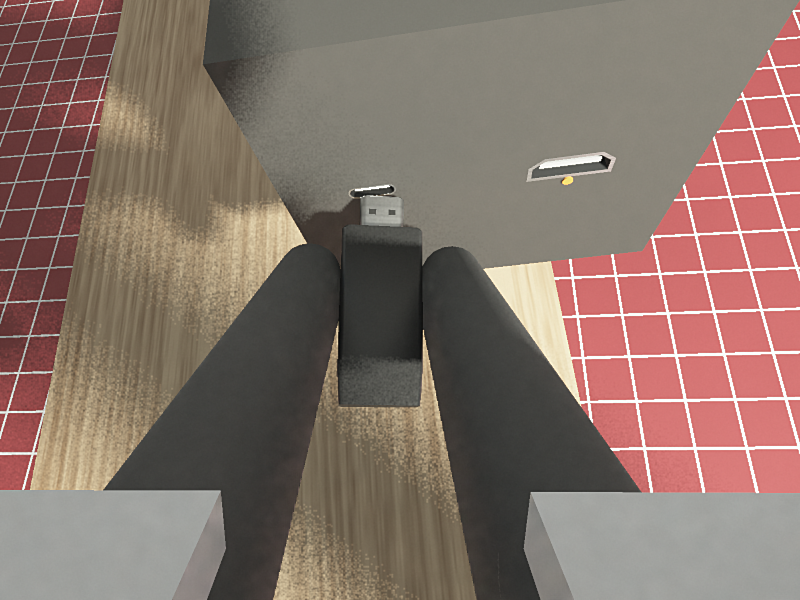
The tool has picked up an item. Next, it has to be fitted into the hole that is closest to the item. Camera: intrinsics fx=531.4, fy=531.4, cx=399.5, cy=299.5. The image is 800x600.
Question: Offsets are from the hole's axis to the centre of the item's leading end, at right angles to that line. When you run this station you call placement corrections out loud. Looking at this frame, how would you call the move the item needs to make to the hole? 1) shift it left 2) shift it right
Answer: 1

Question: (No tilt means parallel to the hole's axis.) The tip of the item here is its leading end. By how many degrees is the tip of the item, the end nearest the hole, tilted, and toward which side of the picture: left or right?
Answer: 4° to the right

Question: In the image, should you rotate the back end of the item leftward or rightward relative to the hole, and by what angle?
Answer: Rightward, 4°

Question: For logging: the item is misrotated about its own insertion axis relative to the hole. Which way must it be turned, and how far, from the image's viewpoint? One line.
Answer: counterclockwise 13 degrees

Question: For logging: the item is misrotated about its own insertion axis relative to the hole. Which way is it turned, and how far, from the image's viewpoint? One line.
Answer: clockwise 13 degrees

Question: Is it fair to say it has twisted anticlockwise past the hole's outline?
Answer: No

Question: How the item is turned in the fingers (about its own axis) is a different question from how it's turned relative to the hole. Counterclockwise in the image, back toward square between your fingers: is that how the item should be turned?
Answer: Yes

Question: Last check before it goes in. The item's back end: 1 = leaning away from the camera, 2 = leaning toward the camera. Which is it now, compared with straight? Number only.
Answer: 1

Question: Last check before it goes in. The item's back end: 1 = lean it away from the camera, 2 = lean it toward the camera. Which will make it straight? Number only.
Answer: 2
